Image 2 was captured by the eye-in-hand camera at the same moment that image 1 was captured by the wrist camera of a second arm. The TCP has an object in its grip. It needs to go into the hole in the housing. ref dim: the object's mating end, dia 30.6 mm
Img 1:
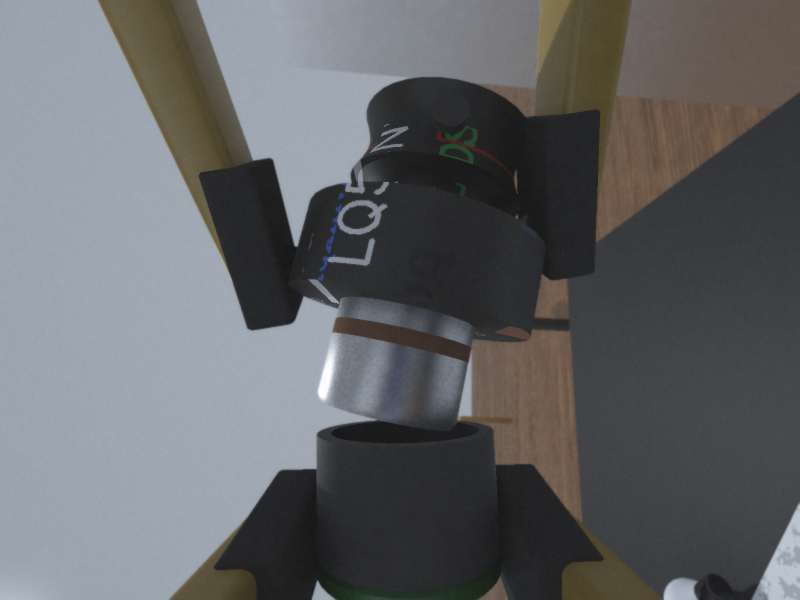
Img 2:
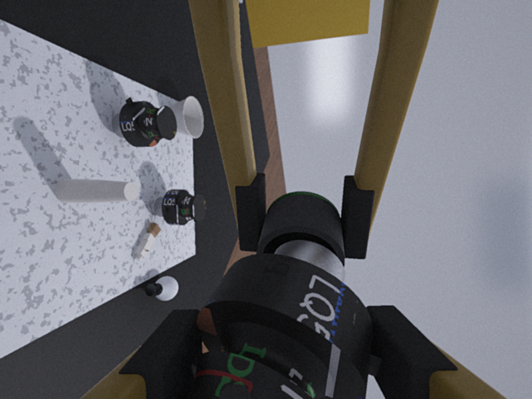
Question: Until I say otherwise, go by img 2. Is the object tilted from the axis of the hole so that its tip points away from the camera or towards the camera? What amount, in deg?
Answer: 1 degree towards

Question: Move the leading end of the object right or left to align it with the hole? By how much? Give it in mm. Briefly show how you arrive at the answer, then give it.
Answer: Tip at (308, 267), hole at (299, 260)
Gap along the axis ≈ 3.6 mm
Pushed straight in, it lands at (309, 261)
Its miss has a component of 9.8 px right
Scale that way ≈ 2.39 px/mm
Offset = 9.8 / 2.39 = 4.1 mm
Answer: 4.1 mm left

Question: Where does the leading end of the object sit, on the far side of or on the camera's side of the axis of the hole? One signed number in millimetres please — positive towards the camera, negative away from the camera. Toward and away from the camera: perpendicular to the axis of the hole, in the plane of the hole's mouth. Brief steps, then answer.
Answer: Img 2: tip at (308, 267), hole at (299, 260)
Img 1: tip at (385, 412), hole at (405, 429)
Let g be the gap along the axis, d the offset away from img 2's camera, and s the offset to the right in img 2
s ≈ 4.1 mm
In img 2 it looks 2.3 mm out along the axis: 0.71 g + 0.7 d - 0.02 s = 2.3
In img 1 it looks 3.6 mm out along the axis: 0.99 g + 0.15 d = 3.6
Solving: g = 3.7 mm, d = -0.3 mm
Answer: +0.3

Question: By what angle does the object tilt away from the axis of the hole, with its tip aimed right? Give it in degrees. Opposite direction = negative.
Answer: +14
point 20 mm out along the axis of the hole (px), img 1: (402, 337)
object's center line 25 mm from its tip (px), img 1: (410, 301)
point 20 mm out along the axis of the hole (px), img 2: (296, 300)
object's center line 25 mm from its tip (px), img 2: (289, 319)
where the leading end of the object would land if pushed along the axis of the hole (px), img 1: (385, 430)

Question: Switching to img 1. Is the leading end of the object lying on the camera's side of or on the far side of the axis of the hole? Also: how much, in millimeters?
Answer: 0.2 mm to the camera's side
